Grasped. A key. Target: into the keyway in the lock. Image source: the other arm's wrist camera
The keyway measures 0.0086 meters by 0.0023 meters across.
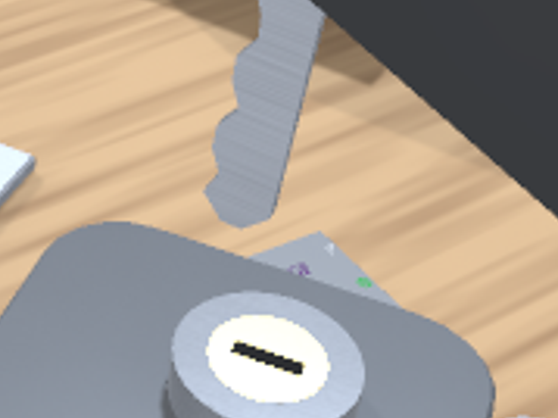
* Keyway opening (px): (267,358)
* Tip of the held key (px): (233,220)
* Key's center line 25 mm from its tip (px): (276,42)
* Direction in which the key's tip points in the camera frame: [-0.10, 0.84, 0.53]
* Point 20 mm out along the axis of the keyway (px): (289,227)
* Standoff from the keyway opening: 19 mm
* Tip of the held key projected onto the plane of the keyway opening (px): (216,345)
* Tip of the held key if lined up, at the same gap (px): (288,232)

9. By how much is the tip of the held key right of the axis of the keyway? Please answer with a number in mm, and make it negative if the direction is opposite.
-6

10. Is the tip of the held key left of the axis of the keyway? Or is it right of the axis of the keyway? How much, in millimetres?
Left, 6 mm

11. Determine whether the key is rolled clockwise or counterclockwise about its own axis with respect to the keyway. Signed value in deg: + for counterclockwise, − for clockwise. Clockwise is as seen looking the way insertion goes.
-4

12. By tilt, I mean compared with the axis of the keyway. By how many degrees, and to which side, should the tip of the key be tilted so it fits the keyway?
4° to the right

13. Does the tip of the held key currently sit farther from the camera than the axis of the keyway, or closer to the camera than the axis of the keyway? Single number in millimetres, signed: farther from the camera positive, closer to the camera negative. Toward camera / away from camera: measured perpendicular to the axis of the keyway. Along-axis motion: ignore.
0
